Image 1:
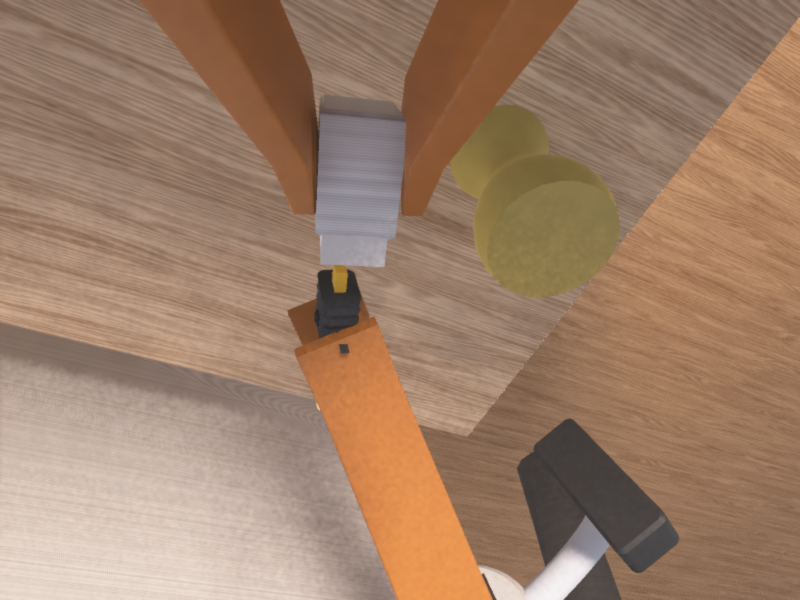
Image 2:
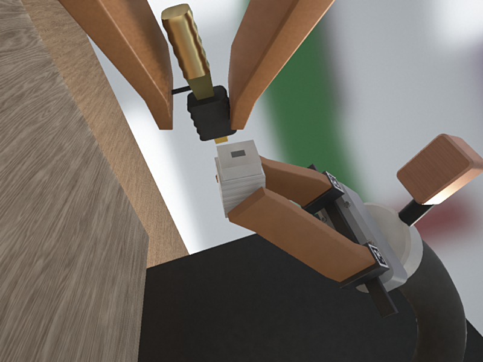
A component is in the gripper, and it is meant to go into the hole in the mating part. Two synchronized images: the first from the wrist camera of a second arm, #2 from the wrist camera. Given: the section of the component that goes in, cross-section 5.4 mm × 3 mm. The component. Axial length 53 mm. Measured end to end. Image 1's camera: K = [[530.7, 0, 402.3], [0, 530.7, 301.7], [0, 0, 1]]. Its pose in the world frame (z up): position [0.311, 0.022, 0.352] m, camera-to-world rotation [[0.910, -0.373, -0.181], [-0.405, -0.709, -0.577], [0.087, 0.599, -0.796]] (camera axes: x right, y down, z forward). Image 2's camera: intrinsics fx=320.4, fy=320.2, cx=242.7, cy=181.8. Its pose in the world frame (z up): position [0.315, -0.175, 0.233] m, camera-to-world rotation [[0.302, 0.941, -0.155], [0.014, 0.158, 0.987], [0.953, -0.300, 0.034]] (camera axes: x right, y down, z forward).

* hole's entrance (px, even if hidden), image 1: (350, 250)
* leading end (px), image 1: (340, 267)
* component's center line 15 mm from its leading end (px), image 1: (337, 311)
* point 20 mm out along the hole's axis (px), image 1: (345, 320)
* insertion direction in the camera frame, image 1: [0.12, -0.87, -0.48]
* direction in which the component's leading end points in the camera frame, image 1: [0.14, -0.77, -0.62]
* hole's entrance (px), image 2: (238, 153)
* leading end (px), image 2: (221, 140)
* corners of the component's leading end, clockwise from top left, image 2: (215, 139), (227, 136), (228, 141), (215, 144)
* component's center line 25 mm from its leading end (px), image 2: (203, 91)
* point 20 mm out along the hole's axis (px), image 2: (235, 116)
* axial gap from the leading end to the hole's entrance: 7.6 mm
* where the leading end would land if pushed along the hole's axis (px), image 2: (223, 153)
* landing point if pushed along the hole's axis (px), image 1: (342, 240)
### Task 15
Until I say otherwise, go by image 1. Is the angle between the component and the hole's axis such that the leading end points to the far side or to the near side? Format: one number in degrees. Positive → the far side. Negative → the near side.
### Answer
-10
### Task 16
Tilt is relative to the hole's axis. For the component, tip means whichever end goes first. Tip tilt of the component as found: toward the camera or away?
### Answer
As found, the tip is tilted 10° toward the camera.
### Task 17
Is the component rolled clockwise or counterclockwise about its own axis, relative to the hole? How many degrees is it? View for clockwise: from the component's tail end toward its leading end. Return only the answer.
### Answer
clockwise, 6°
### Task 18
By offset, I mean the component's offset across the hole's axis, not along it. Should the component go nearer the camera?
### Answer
Yes
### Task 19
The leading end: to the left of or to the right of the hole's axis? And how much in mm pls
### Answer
left, 2.3 mm
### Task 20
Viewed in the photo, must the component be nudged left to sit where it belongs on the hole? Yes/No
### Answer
No
